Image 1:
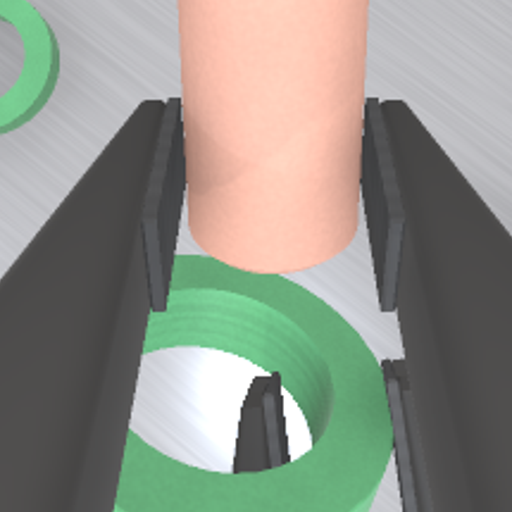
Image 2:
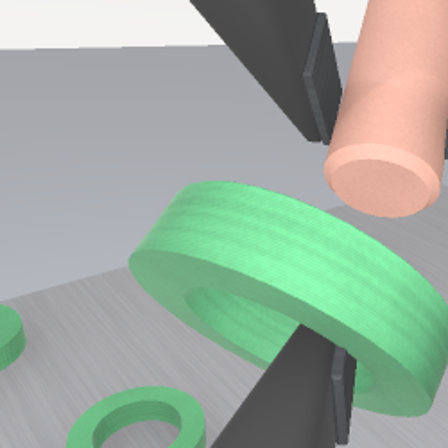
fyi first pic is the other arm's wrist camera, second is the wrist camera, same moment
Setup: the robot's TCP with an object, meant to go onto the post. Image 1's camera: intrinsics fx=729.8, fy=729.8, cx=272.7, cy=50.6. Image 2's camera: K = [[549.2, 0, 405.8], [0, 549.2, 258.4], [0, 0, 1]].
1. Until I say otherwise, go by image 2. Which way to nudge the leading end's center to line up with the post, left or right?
Right
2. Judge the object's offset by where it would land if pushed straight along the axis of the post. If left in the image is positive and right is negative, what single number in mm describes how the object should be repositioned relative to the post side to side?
-8.2 mm
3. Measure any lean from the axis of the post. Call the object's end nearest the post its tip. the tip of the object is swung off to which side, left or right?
right
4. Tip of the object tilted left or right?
Right
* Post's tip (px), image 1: (273, 229)
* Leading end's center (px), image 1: (220, 367)
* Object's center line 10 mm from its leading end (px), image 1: (207, 417)
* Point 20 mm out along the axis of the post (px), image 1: (273, 340)
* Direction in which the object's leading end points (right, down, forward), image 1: [0.24, -0.91, -0.33]
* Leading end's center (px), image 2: (314, 282)
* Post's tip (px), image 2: (380, 190)
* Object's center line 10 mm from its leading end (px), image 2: (288, 331)
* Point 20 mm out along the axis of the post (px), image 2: (362, 279)
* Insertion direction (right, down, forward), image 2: [0.15, -0.88, 0.46]
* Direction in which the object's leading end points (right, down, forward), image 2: [0.38, -0.81, 0.44]
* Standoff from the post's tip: 23.0 mm
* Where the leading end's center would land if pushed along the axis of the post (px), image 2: (340, 178)
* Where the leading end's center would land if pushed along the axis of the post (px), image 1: (216, 239)
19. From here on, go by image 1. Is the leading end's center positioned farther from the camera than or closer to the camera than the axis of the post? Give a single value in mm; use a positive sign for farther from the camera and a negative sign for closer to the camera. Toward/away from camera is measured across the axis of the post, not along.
-2.1
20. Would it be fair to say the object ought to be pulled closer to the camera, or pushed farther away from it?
pushed
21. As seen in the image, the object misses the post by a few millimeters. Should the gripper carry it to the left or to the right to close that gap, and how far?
To the right, 8.0 mm
